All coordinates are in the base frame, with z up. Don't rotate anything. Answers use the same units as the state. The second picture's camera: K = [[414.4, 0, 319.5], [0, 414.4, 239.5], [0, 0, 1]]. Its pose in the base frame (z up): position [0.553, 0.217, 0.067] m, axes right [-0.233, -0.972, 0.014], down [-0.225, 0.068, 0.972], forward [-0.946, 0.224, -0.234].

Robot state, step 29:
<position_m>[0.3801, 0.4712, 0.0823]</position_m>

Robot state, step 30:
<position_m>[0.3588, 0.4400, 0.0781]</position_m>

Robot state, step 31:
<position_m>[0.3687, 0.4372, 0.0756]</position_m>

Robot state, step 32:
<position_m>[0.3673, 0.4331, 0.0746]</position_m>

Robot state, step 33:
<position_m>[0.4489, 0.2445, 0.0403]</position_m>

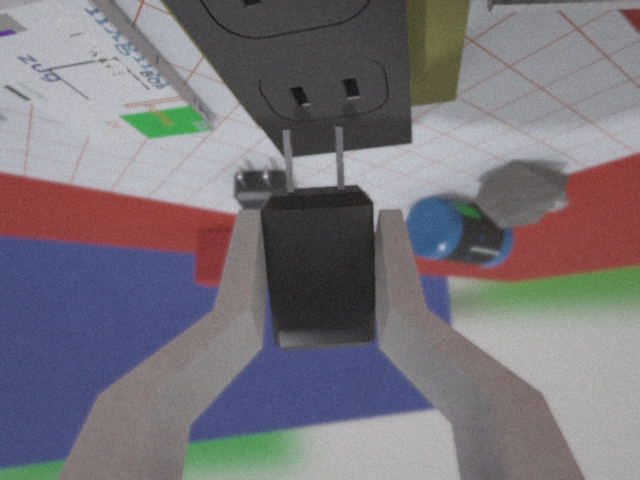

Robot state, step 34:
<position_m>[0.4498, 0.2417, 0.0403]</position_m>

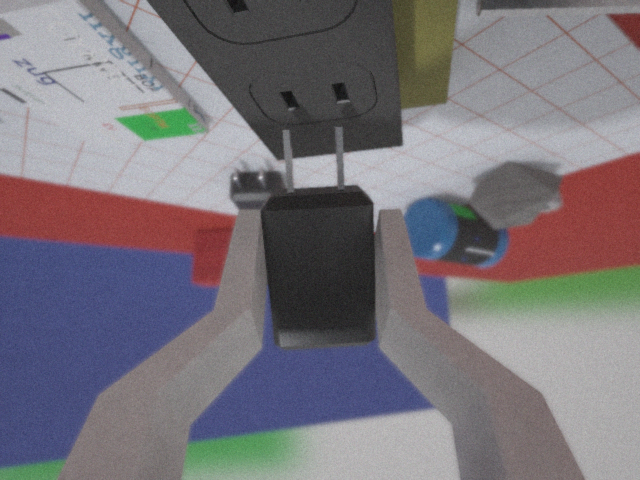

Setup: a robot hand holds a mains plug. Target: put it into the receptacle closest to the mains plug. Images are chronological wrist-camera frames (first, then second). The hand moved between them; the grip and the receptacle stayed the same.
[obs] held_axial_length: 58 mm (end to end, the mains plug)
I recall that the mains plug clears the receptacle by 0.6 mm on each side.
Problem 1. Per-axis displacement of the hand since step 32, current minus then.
[0.0825, -0.1914, -0.0343]
